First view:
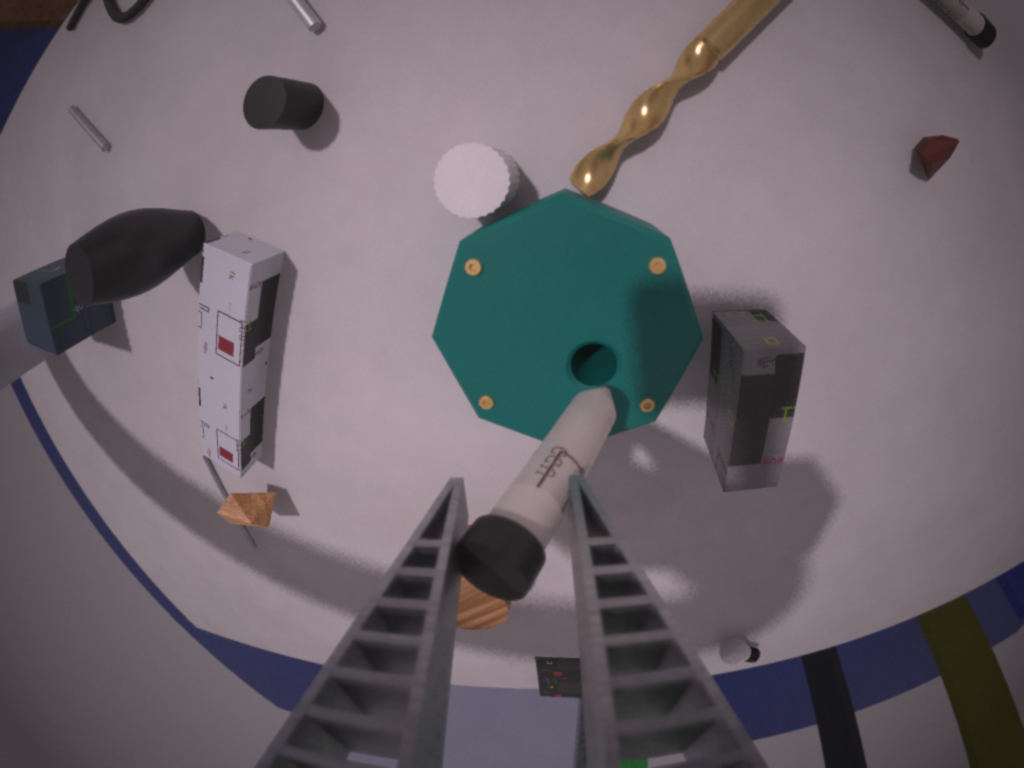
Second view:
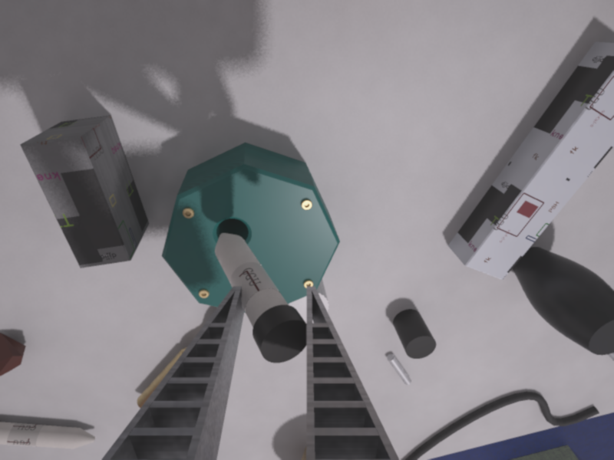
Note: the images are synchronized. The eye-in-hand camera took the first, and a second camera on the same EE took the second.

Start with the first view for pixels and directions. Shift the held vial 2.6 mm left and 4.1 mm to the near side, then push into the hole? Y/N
No. Tilt the held vial's back end 19 degrees right, pivoting on its leading end. Then make that move, and guide it straight in.
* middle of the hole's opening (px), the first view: (594, 367)
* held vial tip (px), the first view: (605, 391)
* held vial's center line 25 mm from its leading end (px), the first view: (575, 440)
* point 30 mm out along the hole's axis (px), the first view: (597, 423)
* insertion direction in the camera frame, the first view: [0.15, -0.47, 0.87]
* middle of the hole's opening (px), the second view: (232, 234)
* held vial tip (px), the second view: (223, 236)
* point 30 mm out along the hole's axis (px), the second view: (228, 273)
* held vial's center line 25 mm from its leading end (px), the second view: (241, 266)
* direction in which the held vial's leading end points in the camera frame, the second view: [-0.44, -0.43, 0.79]
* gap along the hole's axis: 8.0 mm
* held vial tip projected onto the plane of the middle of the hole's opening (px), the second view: (224, 227)
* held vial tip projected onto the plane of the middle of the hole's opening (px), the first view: (603, 378)

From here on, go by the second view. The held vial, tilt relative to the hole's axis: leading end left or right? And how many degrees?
left, 18 degrees

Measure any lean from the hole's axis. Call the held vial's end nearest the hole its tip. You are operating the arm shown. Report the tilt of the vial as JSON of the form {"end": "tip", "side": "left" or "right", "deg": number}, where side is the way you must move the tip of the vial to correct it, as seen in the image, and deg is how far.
{"end": "tip", "side": "right", "deg": 18}
